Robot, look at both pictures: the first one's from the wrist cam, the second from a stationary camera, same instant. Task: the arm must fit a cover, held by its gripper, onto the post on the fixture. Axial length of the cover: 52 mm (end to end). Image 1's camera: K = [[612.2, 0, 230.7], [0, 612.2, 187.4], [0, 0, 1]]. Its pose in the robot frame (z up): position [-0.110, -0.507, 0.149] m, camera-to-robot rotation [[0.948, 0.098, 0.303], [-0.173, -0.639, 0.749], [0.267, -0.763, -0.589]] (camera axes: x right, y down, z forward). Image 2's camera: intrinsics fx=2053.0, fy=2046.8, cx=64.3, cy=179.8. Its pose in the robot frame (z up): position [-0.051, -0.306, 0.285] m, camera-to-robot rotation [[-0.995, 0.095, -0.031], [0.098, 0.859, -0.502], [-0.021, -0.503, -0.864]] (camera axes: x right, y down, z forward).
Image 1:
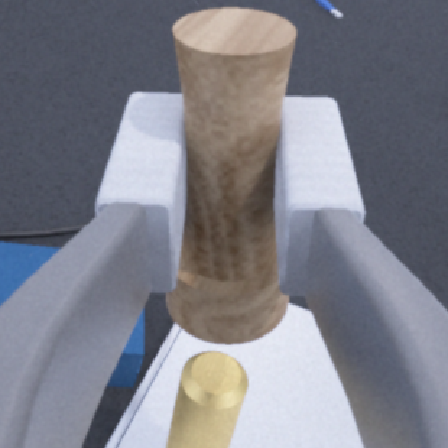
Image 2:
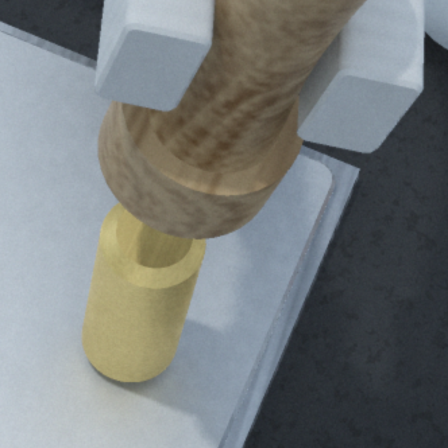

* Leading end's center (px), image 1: (227, 298)
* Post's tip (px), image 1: (216, 372)
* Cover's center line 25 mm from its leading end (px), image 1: (230, 189)
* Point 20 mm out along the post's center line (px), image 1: (233, 305)
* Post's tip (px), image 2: (154, 233)
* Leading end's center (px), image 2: (185, 157)
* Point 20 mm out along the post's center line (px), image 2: (171, 162)
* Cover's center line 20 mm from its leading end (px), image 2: (232, 79)
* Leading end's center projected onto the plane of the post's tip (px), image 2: (166, 235)
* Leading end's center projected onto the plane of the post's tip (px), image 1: (209, 371)
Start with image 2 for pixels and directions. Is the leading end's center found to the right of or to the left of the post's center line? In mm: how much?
2 mm right
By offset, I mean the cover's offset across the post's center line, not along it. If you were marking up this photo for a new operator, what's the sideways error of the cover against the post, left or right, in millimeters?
Right, 2 mm
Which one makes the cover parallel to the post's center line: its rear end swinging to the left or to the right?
Left
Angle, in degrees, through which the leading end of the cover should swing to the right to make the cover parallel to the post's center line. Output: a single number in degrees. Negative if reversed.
9
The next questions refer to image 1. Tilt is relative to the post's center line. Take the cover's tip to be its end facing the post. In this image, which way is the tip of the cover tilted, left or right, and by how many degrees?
Right, 9 degrees
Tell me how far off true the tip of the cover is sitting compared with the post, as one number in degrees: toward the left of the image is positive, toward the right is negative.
-9°
